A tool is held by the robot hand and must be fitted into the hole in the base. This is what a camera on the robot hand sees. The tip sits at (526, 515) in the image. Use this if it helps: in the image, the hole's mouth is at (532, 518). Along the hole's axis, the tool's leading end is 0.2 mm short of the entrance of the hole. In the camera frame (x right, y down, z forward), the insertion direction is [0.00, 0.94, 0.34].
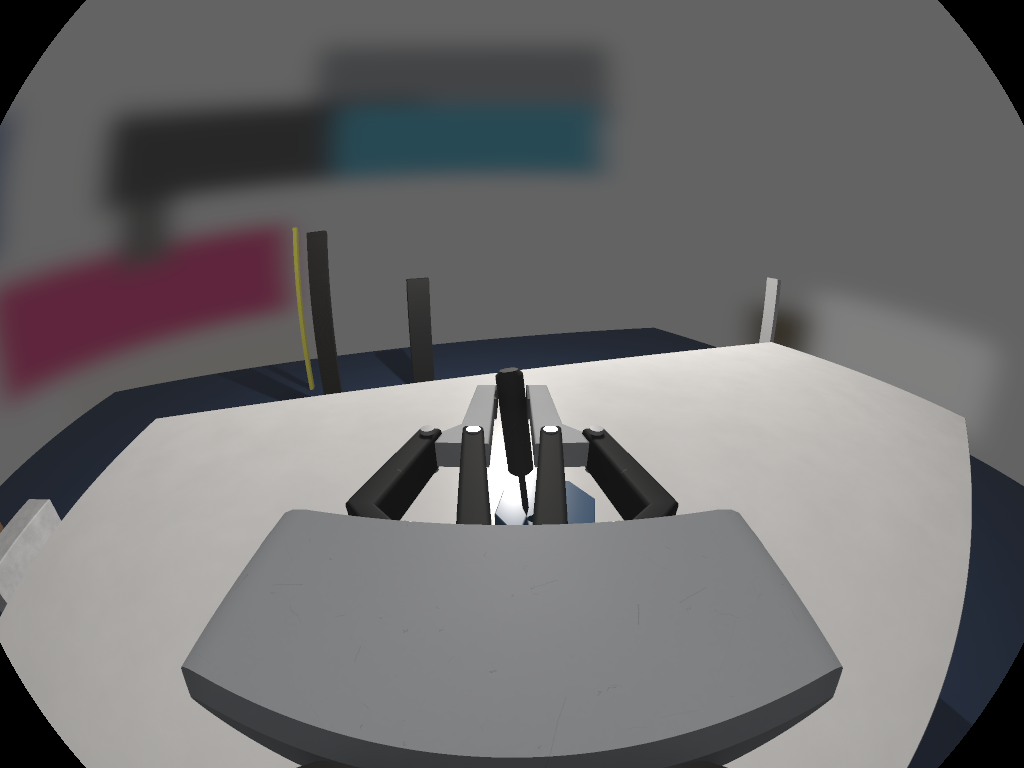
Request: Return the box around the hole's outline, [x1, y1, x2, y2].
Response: [527, 515, 537, 522]
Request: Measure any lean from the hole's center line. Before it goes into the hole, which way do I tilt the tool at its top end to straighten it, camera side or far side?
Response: Camera side
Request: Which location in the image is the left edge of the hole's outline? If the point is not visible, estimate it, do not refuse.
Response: (527, 518)
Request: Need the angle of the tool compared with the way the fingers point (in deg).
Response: 95°
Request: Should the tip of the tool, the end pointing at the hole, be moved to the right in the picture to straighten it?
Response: No
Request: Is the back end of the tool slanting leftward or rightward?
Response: It slants leftward.
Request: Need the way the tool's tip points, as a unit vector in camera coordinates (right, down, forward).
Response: [0.12, 0.96, 0.26]
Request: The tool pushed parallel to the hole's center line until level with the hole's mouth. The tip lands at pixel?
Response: (526, 515)
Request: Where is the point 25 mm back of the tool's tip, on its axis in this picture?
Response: (521, 473)
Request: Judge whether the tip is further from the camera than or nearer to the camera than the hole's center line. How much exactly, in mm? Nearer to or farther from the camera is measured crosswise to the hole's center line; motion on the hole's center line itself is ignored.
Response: further, 2 mm
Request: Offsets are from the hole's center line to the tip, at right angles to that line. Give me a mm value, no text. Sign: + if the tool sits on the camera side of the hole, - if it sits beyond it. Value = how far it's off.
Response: -2
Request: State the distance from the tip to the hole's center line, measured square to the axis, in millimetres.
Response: 4 mm
